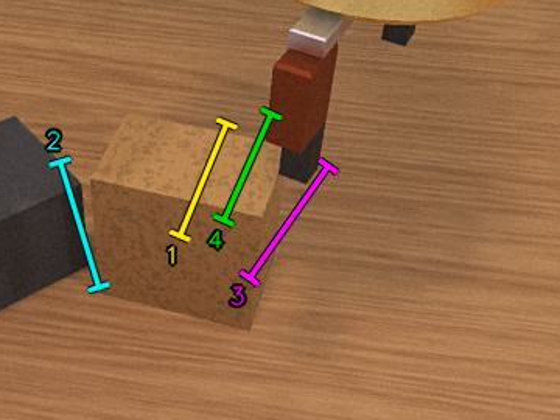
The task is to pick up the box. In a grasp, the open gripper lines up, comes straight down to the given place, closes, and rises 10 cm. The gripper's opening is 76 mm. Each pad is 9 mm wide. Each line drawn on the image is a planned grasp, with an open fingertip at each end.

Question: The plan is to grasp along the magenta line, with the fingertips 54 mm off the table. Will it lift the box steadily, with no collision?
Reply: No.
